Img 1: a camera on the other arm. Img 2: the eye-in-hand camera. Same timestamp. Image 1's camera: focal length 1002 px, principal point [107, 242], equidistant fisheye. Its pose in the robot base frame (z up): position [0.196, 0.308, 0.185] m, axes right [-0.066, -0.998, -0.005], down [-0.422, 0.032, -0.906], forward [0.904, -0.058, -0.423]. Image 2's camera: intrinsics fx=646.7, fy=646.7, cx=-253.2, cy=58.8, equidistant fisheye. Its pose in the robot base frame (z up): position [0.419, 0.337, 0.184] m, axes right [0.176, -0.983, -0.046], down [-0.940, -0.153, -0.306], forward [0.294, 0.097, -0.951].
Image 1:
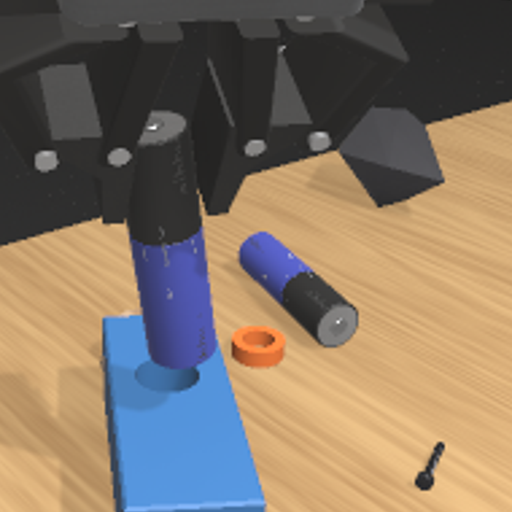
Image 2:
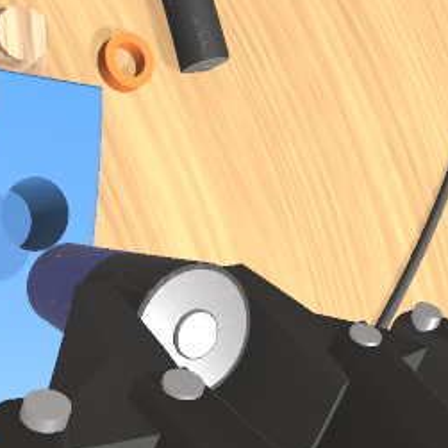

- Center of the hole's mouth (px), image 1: [167, 374]
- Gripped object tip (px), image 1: [182, 348]
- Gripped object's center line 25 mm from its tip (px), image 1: [171, 270]
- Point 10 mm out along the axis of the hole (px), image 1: [168, 345]
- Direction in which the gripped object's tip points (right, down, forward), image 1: [0.15, 0.84, 0.52]
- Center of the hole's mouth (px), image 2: [35, 213]
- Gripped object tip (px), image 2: [65, 283]
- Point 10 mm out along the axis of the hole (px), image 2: [51, 210]
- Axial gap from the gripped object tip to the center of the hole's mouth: 19 mm
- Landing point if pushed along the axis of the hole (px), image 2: [33, 282]
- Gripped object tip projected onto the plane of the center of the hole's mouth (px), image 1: [180, 407]
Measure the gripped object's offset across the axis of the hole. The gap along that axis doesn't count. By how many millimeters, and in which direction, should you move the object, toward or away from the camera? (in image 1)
17 mm away from the camera
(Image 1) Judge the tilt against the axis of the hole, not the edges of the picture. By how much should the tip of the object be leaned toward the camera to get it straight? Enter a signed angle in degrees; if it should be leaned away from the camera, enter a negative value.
7°
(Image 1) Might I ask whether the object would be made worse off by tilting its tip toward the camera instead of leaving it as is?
No
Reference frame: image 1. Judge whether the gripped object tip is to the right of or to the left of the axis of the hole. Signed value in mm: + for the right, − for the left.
4
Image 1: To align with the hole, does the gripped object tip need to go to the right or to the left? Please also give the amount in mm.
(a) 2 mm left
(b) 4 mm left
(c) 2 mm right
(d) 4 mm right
b
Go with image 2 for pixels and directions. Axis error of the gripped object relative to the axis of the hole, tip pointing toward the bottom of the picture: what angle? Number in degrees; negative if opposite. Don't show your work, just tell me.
-4
